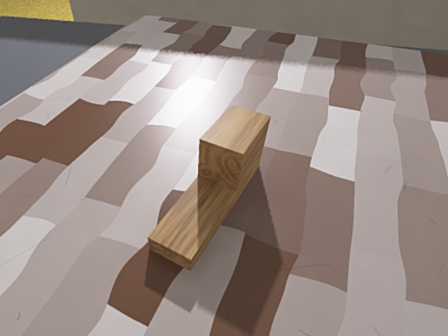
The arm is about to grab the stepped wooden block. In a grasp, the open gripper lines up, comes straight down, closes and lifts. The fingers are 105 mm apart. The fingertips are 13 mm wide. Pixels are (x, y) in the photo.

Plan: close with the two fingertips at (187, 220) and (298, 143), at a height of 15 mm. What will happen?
It slips out as the fingers close.
